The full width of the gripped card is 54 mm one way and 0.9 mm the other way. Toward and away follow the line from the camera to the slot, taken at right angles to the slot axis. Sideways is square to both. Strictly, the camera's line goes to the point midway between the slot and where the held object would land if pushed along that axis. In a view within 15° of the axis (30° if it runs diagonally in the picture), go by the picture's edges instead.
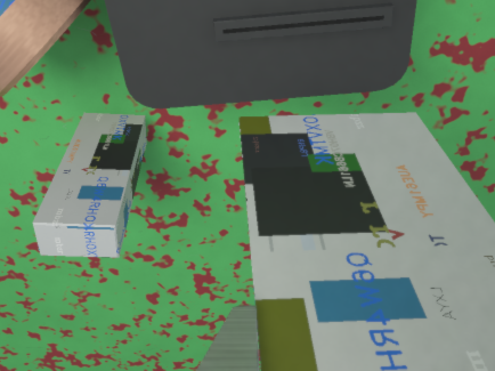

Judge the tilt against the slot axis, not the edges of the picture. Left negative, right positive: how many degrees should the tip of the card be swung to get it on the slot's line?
2°
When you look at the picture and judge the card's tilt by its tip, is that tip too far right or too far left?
The tip is too far left.
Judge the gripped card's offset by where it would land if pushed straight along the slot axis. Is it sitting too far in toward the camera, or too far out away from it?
Too far out away from it
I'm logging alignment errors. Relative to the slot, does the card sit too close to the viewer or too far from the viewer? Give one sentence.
It sits too far from the viewer.
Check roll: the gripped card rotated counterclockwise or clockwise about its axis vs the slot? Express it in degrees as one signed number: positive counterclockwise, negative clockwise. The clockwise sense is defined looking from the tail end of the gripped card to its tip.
-5
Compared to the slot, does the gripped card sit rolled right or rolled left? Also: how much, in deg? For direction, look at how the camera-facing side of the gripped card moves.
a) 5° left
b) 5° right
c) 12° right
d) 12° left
b
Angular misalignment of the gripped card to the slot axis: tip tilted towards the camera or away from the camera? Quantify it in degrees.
Away, 1°
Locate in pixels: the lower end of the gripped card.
(327, 115)
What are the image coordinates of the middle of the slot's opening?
(303, 24)
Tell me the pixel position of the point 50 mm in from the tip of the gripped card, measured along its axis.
(379, 244)
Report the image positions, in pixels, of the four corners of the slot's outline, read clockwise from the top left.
(224, 29), (382, 15), (381, 20), (225, 33)
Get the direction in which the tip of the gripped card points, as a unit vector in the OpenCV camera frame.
[-0.04, -0.50, 0.87]
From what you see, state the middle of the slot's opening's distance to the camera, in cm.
15.9 cm
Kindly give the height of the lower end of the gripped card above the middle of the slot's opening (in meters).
0.030 m
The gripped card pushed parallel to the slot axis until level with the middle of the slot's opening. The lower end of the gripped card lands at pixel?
(312, 67)
